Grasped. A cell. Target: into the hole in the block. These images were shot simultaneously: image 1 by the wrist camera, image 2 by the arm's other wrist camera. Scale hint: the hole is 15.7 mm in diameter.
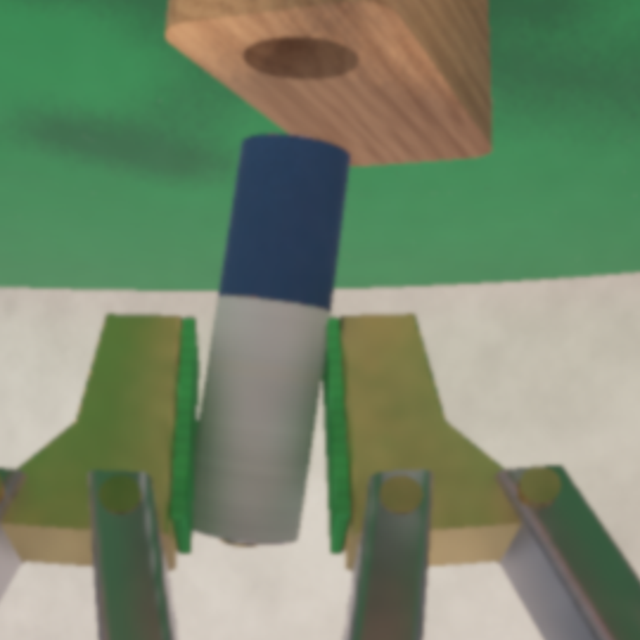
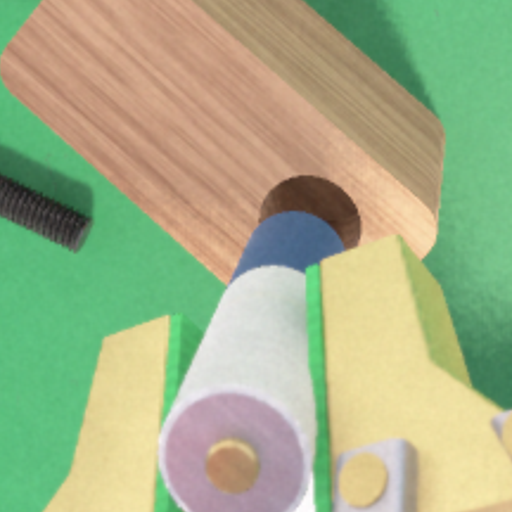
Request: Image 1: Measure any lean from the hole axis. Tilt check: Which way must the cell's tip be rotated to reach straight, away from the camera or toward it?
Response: The tip must be rotated 2° away from the camera.

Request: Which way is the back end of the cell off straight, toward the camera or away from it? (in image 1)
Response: Away from the camera, by 2°.

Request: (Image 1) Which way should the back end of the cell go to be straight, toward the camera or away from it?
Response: Toward the camera, by 2°.

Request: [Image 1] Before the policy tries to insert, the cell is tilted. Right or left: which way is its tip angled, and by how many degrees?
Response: Right, 5 degrees

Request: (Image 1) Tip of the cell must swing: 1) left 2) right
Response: 1

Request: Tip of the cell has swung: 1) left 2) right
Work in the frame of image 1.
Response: 2
